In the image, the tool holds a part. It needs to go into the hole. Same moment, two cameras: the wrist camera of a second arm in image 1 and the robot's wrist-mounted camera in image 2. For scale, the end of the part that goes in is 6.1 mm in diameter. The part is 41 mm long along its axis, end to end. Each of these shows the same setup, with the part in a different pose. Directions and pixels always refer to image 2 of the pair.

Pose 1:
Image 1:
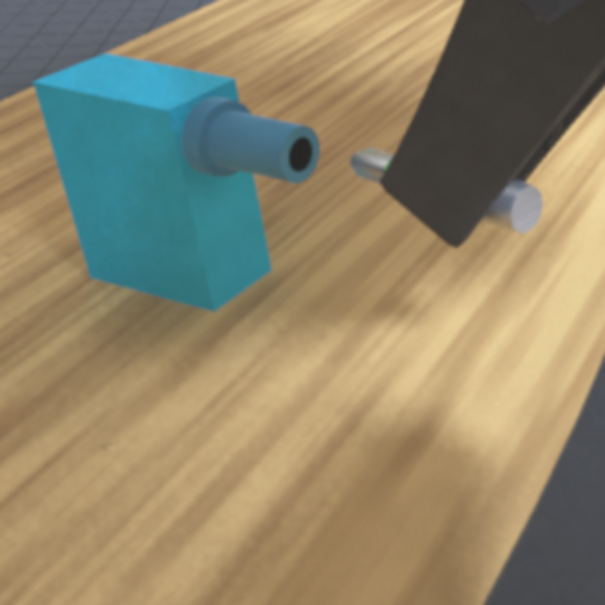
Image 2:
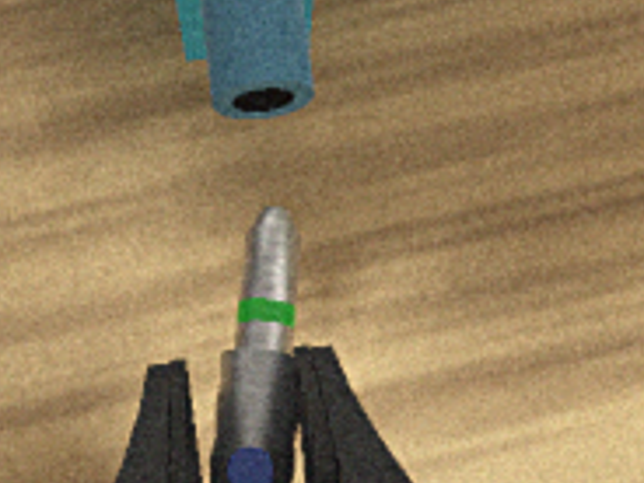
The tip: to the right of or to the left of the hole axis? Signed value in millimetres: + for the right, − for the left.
0

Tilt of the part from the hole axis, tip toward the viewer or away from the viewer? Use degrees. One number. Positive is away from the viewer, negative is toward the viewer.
+4

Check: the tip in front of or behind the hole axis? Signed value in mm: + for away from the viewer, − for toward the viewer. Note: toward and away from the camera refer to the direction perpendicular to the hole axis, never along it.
-1

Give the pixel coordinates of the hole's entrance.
(263, 100)

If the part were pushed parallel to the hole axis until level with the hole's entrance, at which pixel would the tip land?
(262, 95)

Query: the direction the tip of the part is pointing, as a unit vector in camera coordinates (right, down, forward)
[0.09, -0.98, 0.20]

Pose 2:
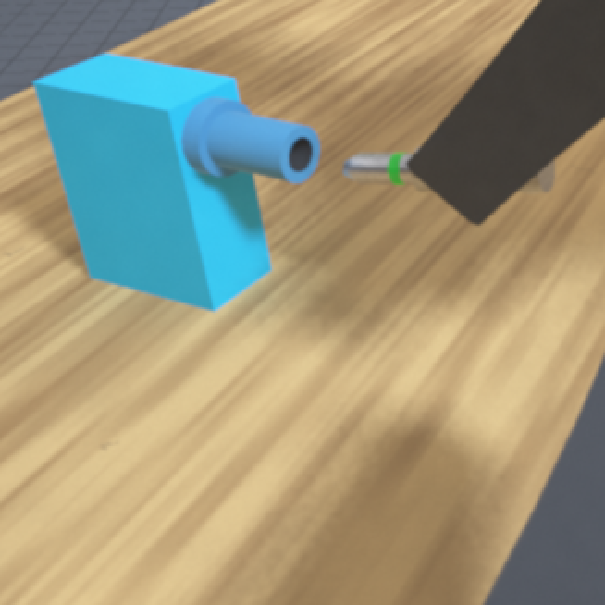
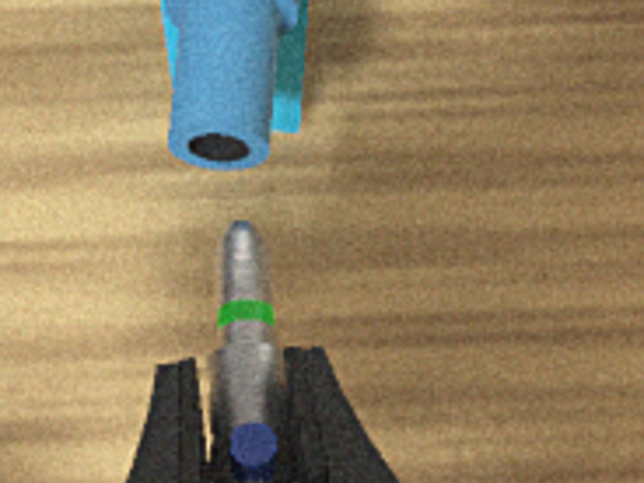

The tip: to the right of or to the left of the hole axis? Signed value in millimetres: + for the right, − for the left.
+3

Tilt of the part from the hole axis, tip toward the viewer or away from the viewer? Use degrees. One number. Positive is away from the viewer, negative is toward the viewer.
+8

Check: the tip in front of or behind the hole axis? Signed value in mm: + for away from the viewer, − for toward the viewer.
+2

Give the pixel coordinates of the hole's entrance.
(218, 148)

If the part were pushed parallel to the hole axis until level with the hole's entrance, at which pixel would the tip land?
(246, 160)

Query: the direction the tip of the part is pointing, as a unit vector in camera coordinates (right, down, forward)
[-0.04, -0.92, 0.39]

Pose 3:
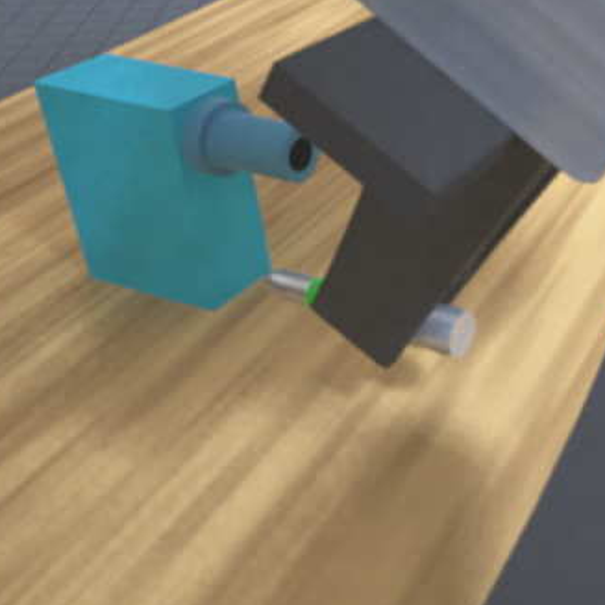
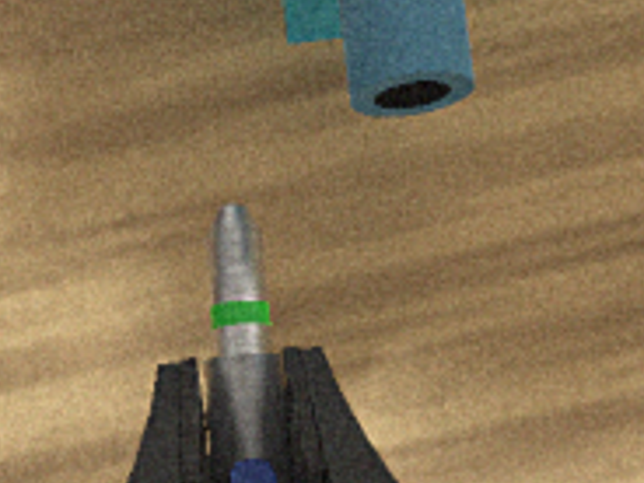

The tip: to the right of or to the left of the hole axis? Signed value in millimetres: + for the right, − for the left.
-18

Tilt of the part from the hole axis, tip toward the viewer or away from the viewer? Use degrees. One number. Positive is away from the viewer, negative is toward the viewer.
0

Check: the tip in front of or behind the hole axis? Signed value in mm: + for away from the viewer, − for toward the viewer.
+16

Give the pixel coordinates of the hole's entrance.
(412, 95)

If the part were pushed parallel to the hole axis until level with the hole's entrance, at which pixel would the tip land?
(228, 171)

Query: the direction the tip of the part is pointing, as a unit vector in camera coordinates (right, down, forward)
[-0.08, -0.99, 0.12]

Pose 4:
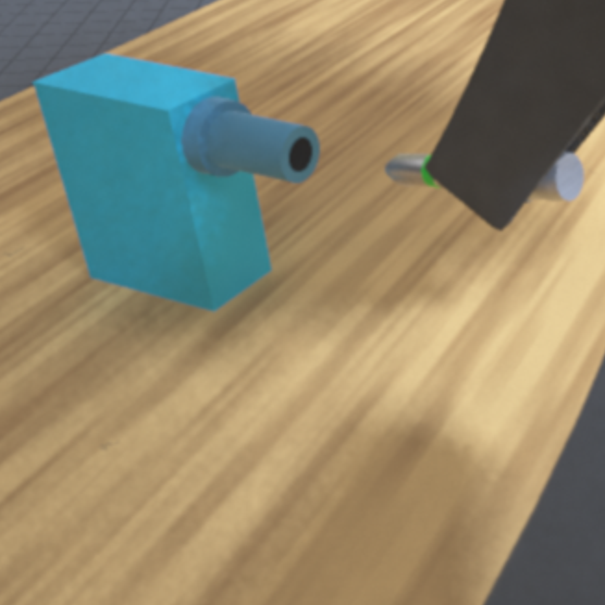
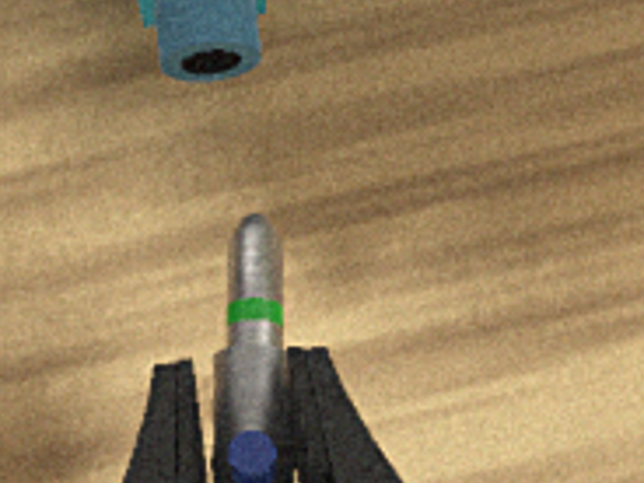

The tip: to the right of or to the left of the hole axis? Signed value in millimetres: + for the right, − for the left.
+3

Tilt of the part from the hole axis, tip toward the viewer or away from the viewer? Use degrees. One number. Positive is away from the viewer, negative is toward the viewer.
+12

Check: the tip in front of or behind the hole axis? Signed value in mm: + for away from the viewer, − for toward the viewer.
+1

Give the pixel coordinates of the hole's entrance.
(211, 62)

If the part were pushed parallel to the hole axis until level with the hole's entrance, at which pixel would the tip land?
(236, 61)

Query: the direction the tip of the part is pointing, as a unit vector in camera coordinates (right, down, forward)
[0.01, -0.94, 0.33]

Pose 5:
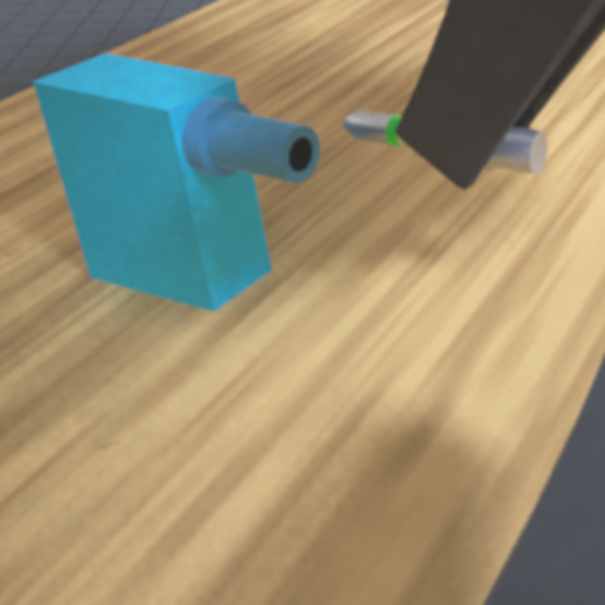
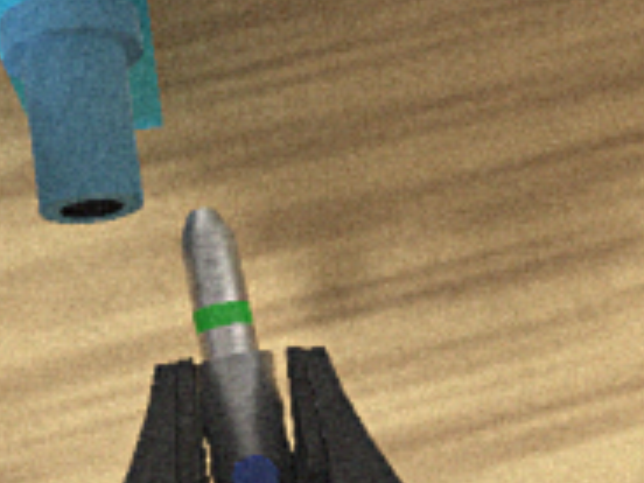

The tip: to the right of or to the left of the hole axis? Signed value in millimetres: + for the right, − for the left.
+11

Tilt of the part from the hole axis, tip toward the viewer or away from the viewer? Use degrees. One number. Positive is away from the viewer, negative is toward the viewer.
+1

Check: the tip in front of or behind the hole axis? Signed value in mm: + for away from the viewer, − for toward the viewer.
-3

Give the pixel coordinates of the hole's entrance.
(92, 209)

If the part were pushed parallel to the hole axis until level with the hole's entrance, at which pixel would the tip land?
(198, 188)

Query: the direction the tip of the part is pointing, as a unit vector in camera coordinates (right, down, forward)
[-0.20, -0.97, 0.14]
